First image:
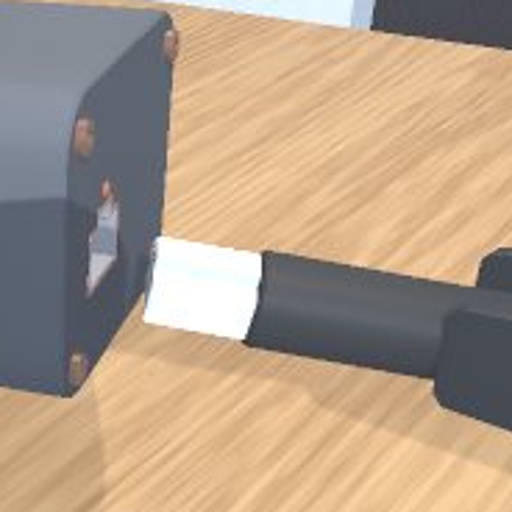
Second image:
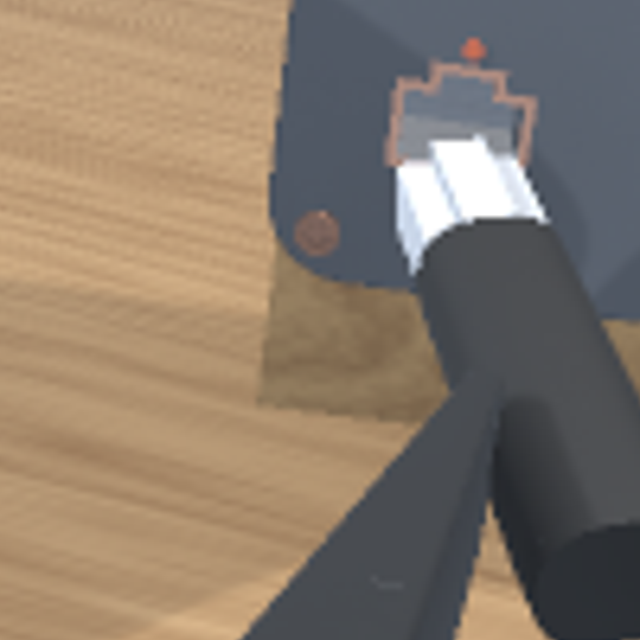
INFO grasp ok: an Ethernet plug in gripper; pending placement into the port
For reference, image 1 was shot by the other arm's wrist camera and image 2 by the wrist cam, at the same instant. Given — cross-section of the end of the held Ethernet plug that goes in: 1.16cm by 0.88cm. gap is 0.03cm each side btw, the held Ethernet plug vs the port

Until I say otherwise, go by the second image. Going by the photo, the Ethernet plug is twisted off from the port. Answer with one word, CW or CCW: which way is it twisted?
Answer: CCW
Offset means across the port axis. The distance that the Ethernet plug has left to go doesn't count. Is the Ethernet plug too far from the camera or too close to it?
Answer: Too far from the camera, by 4 mm.
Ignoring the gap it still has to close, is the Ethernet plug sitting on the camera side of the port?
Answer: No
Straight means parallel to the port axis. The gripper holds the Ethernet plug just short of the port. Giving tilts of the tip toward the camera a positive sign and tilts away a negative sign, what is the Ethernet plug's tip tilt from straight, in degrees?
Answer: +11°
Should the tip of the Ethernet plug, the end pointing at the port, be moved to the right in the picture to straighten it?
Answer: Yes
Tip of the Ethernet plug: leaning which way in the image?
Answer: Left
